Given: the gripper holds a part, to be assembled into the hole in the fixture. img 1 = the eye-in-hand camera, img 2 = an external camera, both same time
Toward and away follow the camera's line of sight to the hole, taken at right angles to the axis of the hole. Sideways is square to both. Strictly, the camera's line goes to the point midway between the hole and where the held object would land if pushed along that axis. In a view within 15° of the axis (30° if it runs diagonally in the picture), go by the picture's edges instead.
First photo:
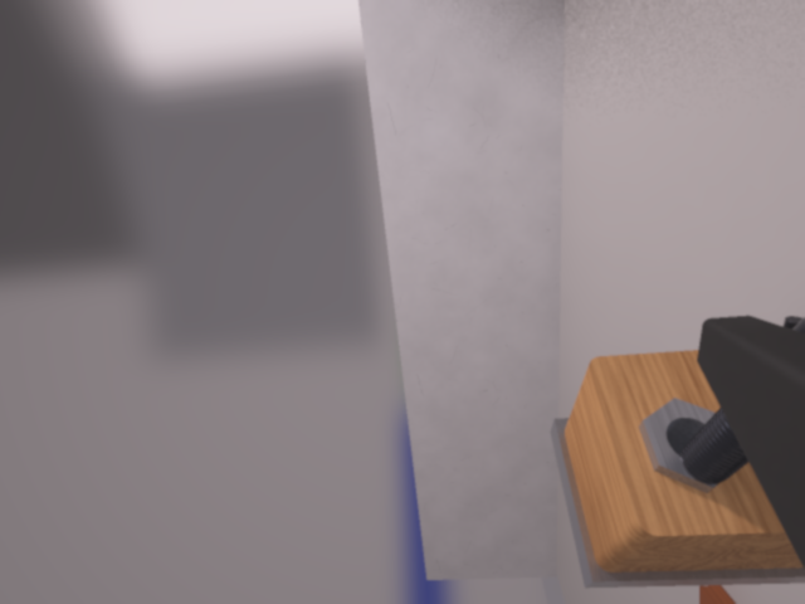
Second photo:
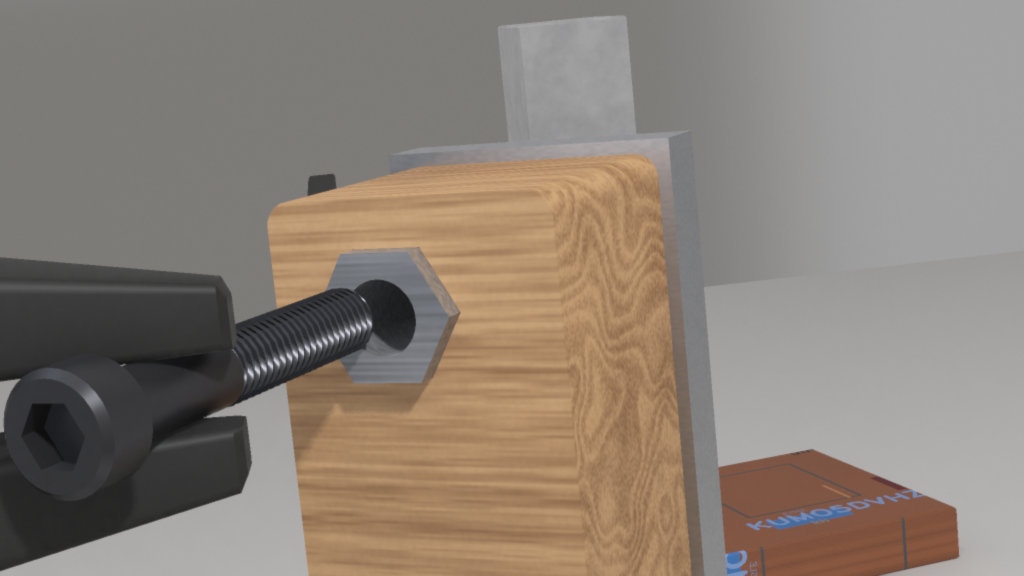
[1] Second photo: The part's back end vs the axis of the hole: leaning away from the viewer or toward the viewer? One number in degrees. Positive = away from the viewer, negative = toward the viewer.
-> 0
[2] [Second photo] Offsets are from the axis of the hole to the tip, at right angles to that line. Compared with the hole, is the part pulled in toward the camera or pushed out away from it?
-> Pushed out
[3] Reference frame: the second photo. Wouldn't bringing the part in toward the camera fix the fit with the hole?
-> Yes
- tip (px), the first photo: [703, 463]
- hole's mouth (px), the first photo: [692, 439]
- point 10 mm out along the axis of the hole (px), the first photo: [714, 416]
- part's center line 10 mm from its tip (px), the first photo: [726, 442]
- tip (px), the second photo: [345, 319]
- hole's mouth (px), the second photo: [380, 318]
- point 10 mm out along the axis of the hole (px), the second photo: [338, 336]
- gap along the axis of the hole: 0.2 mm
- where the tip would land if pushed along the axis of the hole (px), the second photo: [346, 319]
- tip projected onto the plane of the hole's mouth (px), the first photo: [703, 464]
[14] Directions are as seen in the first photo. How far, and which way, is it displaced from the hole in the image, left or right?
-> 3.8 mm right
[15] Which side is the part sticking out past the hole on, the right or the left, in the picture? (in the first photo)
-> right
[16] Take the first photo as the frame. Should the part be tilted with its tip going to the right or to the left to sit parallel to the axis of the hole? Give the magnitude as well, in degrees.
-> 0°
